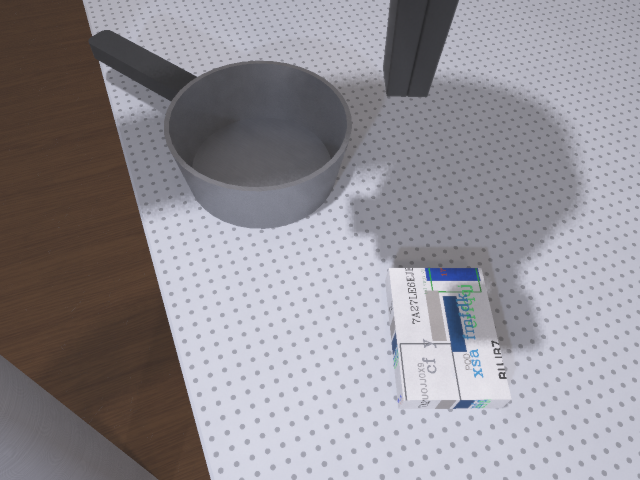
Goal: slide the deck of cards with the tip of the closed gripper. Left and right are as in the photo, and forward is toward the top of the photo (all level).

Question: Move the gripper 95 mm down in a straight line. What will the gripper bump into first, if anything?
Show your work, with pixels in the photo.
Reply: Path of the gripper's tip: [404, 82] to [373, 228]
Height above the table: 176 mm to 81 mm
Nothing is in the way.
Answer: Nothing
